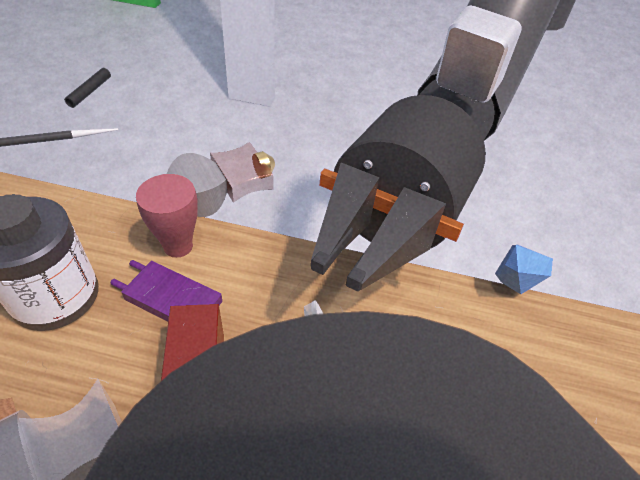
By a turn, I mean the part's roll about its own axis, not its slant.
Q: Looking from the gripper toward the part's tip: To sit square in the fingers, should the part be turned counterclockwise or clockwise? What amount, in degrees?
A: 30.6 deg clockwise

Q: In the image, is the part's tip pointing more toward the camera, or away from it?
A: Away

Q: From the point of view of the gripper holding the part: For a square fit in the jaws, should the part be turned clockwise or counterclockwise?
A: Clockwise
